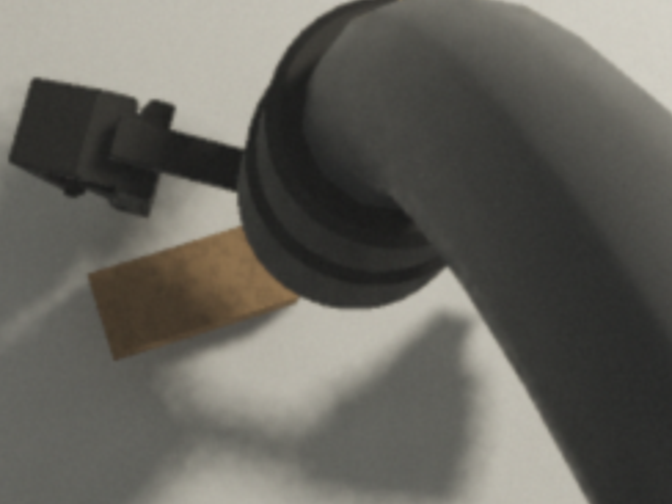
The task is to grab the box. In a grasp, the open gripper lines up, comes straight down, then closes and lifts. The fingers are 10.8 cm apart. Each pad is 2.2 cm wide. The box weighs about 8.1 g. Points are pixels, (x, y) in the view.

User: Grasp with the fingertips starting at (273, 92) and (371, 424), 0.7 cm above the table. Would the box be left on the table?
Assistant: Yes
